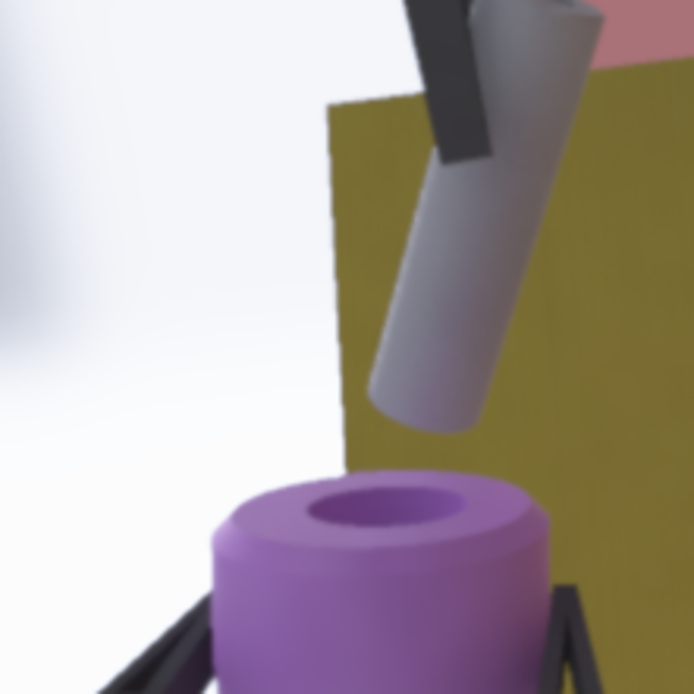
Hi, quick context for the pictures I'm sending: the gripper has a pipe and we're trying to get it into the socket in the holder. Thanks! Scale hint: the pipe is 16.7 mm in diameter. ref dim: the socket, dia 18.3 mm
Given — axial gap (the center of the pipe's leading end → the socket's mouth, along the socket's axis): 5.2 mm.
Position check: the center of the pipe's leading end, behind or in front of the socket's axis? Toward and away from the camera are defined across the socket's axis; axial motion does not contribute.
behind
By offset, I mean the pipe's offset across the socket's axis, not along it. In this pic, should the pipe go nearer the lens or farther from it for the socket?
Nearer
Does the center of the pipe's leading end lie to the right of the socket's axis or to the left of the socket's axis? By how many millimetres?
5 mm right
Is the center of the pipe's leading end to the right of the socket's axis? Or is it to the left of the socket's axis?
right
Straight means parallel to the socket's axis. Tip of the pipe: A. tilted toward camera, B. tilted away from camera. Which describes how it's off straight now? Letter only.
B
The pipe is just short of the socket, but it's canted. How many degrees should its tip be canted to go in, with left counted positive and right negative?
-15°
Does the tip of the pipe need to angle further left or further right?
Further right
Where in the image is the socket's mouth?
x=388, y=505
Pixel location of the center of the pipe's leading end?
x=425, y=402
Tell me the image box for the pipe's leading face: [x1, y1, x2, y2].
[368, 373, 480, 432]
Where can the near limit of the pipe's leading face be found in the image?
x=421, y=429
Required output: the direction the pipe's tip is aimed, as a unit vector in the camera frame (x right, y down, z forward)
[-0.32, 0.87, 0.37]
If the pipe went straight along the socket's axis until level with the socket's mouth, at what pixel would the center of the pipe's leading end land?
x=425, y=436
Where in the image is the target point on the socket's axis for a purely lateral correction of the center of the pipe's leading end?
x=387, y=461
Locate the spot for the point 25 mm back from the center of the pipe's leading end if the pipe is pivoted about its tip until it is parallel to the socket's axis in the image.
x=422, y=230
